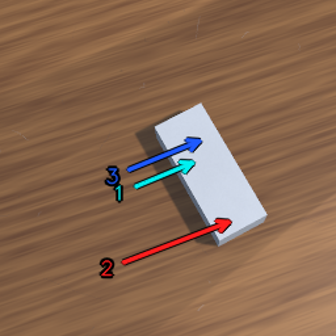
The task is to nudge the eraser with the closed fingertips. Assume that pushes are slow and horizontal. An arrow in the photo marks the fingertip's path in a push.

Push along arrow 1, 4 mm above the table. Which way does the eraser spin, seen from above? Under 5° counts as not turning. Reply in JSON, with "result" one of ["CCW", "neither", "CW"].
{"result": "CW"}
